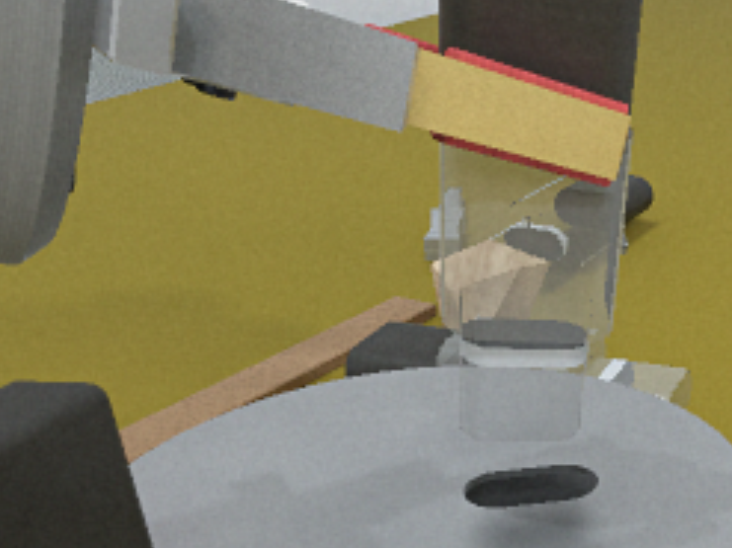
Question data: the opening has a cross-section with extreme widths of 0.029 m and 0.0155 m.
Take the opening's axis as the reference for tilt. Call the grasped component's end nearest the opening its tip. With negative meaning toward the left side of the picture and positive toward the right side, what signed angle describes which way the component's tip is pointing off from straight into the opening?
-7.0°
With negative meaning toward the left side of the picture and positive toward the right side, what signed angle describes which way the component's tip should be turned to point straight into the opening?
+7.0°
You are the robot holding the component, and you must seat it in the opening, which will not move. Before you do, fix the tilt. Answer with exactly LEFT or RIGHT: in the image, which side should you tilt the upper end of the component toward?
LEFT
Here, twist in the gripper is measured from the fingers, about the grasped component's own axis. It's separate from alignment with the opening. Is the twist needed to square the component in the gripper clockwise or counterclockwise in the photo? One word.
counterclockwise
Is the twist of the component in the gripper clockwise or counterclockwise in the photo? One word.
clockwise
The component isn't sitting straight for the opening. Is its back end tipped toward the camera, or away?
Toward
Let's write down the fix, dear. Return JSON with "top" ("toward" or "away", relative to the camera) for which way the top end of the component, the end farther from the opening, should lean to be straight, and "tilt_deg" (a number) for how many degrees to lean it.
{"top": "away", "tilt_deg": 6.6}
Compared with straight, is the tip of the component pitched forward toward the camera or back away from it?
The tip is pitched back away from the camera.
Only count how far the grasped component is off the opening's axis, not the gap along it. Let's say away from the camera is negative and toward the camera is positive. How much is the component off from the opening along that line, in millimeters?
-4.0 mm
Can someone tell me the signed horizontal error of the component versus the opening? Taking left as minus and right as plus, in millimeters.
-1.1 mm
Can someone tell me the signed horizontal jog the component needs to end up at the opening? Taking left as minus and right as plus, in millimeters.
+1.1 mm
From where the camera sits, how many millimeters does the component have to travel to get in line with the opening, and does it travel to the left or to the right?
1.1 mm, to the right
